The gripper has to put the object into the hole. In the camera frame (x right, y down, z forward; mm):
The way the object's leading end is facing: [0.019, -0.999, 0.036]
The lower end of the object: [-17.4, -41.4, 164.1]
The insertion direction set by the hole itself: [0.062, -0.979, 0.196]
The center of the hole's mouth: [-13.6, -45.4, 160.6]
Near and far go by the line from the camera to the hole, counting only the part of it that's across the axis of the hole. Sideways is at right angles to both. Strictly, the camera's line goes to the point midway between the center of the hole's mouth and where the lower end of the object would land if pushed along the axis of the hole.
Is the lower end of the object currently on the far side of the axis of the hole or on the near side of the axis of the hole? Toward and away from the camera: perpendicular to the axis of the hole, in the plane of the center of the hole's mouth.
far side

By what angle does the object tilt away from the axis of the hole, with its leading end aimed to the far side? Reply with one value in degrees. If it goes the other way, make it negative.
-9

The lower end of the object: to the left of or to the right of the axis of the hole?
left

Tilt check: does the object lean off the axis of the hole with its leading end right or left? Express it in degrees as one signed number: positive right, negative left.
-4
